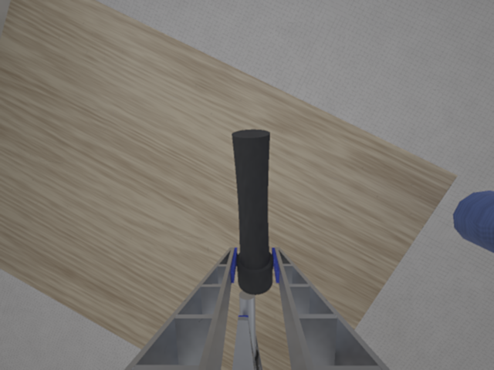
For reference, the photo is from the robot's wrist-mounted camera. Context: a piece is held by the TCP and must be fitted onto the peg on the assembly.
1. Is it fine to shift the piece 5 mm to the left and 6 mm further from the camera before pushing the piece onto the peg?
No. Swing the piece's rear end 14° further from the camera, pivoting on its leading end. Then make that move, and push it straight on.
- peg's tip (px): [247, 294]
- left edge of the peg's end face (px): [239, 294]
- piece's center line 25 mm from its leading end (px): [254, 244]
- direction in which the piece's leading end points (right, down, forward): [0.03, 0.91, 0.42]
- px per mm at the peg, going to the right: 1.7
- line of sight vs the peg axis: 54°
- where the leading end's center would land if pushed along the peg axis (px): [255, 301]
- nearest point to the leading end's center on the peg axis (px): [246, 274]
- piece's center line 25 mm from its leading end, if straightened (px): [254, 238]
